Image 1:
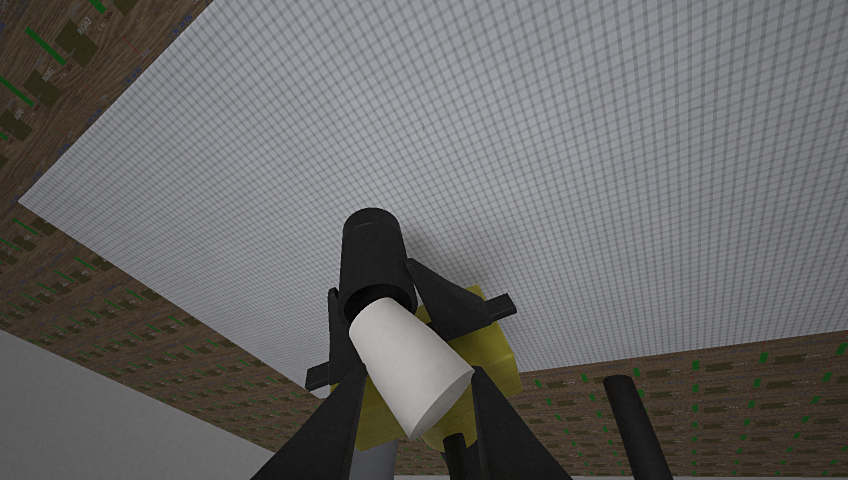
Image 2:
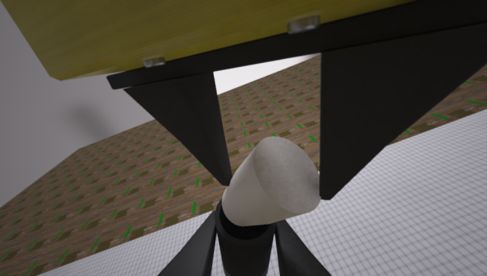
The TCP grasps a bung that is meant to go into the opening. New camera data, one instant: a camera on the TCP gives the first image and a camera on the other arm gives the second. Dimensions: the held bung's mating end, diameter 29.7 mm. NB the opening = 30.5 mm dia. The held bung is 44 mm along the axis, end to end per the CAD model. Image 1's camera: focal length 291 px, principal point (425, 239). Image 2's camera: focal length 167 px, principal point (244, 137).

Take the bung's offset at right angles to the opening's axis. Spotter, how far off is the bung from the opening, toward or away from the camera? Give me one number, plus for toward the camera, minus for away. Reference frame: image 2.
-2 mm
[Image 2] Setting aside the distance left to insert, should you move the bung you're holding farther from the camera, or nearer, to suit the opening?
Nearer
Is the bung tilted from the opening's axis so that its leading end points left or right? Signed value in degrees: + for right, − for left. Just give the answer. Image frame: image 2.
-25
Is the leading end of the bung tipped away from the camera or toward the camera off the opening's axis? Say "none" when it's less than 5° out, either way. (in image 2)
away
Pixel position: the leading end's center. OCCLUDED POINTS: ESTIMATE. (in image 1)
(373, 319)
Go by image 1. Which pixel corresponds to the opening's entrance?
(378, 308)
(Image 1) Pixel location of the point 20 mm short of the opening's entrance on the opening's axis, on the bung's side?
(382, 346)
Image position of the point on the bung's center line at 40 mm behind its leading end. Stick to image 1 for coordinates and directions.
(436, 394)
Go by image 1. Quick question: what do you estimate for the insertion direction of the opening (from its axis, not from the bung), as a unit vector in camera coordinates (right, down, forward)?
[-0.20, -0.56, 0.81]
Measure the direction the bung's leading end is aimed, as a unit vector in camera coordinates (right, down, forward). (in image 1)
[-0.66, -0.53, 0.53]
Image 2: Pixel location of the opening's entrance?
(245, 212)
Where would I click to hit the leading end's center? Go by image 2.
(241, 202)
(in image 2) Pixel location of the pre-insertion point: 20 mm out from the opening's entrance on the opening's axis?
(245, 189)
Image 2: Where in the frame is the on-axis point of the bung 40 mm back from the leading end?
(282, 174)
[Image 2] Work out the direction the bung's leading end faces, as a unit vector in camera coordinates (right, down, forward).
[-0.43, 0.56, 0.71]
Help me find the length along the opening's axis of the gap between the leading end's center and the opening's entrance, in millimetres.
6 mm
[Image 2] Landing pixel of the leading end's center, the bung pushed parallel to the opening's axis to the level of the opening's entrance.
(241, 209)
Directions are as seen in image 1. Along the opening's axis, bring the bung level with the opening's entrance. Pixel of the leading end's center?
(372, 308)
